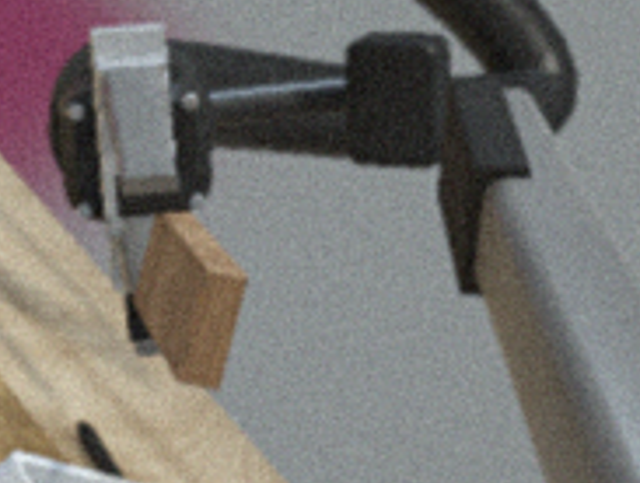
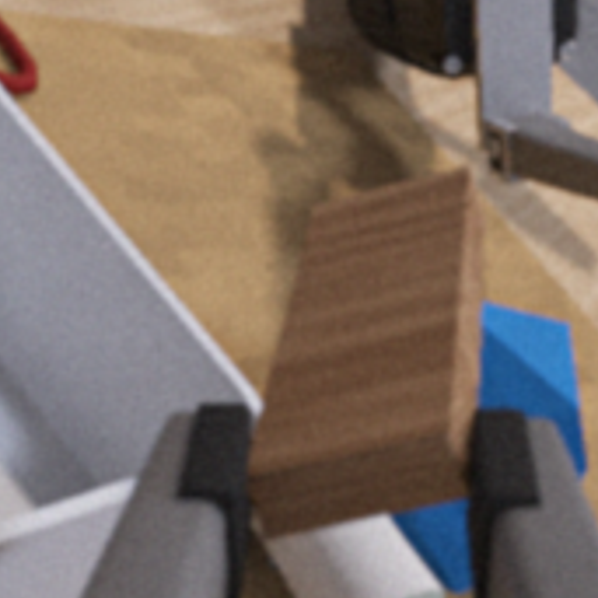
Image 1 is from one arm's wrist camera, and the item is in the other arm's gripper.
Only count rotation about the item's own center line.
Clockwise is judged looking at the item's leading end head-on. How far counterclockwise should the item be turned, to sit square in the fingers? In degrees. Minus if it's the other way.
19

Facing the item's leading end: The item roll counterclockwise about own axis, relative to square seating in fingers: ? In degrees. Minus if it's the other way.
-19

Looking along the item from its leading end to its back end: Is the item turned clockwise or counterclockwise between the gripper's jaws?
Clockwise

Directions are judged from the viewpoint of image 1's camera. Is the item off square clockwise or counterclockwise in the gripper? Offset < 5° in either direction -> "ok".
Clockwise
